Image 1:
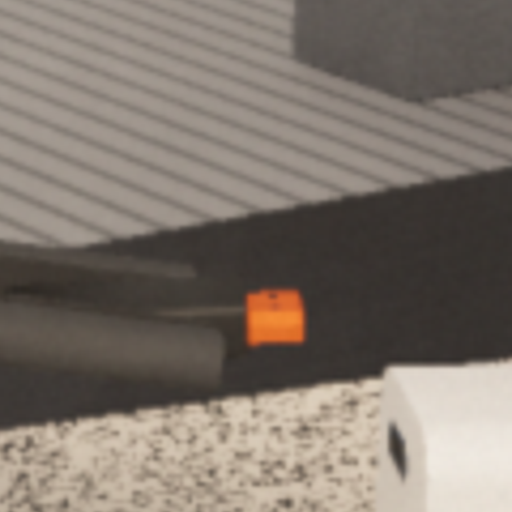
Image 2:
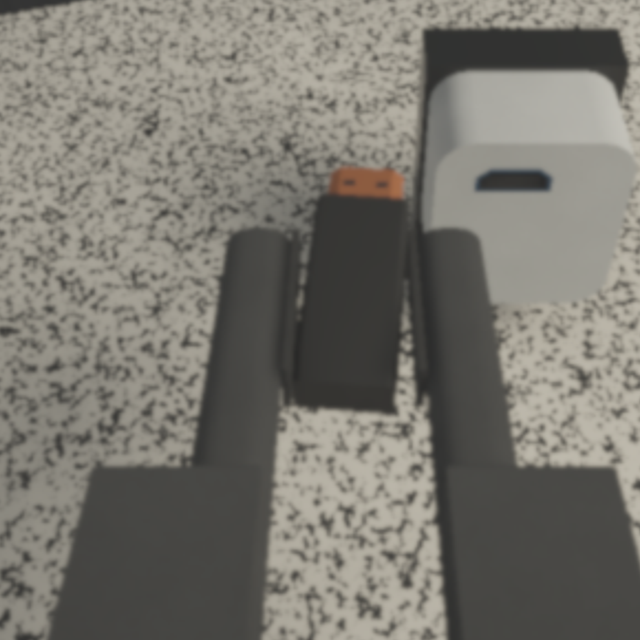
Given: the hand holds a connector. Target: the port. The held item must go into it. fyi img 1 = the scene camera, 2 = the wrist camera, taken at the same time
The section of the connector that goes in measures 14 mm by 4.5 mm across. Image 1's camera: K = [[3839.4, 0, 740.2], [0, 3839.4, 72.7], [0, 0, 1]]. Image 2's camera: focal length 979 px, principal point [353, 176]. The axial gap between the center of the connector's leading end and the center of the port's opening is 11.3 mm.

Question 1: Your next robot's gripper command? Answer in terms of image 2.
Swing the connector's back end 5 degrees right and 3 degrees to the near side, pivoting on its tip. Move the connector 29.1 mm right and 16.7 mm to the far side. Then guide it straight in.
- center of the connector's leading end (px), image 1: [300, 313]
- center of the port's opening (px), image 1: [397, 449]
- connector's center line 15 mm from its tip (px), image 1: [209, 317]
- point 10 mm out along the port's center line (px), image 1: [335, 450]
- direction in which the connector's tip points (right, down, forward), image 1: [0.98, -0.03, 0.17]
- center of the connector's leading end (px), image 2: [367, 175]
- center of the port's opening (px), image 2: [514, 180]
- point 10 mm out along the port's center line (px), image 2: [519, 215]
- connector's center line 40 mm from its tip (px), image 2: [348, 353]
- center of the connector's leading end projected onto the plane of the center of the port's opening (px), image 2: [366, 135]
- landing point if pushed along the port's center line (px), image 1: [368, 312]
